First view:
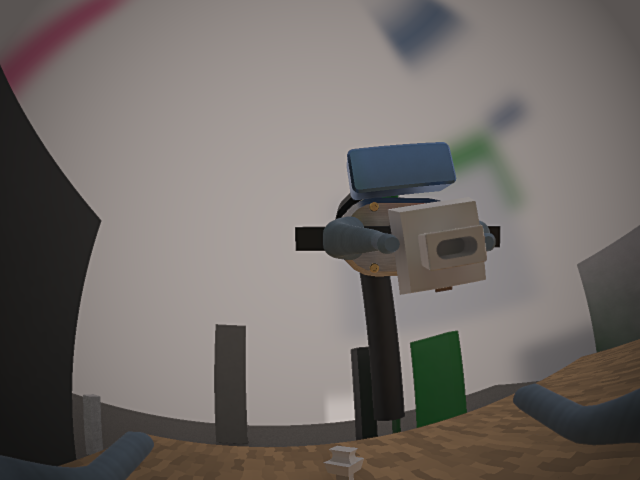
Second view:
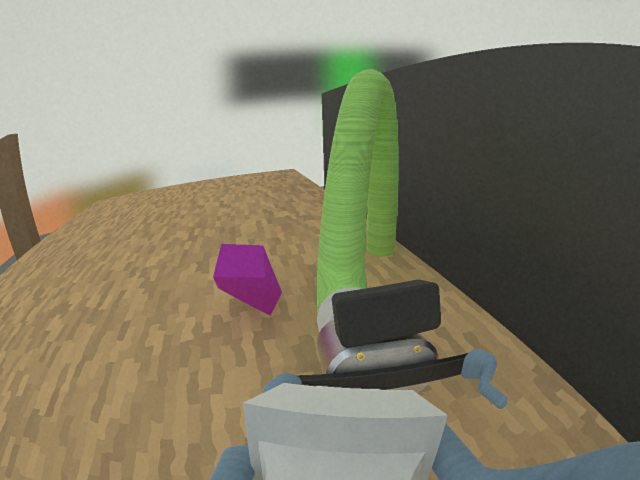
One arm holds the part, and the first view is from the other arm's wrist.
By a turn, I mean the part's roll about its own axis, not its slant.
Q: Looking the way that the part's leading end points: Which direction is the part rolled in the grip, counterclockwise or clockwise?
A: clockwise
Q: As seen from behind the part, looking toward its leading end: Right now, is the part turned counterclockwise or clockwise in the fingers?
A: clockwise
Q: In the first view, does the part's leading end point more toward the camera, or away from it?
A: toward
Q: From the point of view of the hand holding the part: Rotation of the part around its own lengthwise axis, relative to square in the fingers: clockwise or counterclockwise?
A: clockwise
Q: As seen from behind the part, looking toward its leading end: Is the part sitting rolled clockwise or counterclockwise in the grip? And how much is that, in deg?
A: clockwise, 8 deg
